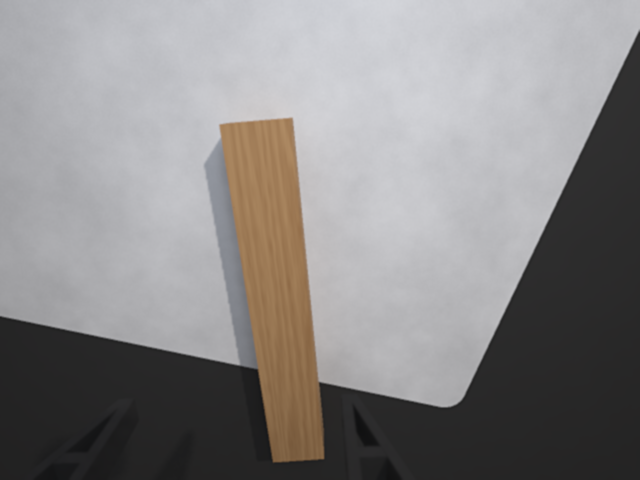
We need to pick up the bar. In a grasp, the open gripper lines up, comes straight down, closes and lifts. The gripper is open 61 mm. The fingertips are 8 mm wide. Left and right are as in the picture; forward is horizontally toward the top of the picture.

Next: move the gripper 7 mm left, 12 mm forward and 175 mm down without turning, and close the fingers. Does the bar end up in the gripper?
Yes.
